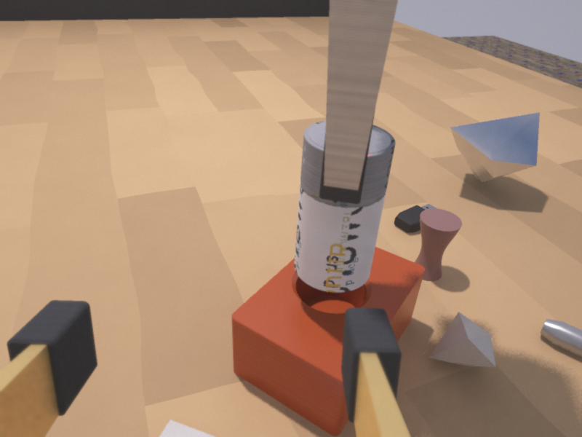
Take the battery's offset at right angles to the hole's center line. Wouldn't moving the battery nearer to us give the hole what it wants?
No
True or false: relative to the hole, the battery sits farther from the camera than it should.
False
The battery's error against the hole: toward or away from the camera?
Toward
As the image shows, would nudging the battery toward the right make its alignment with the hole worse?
No
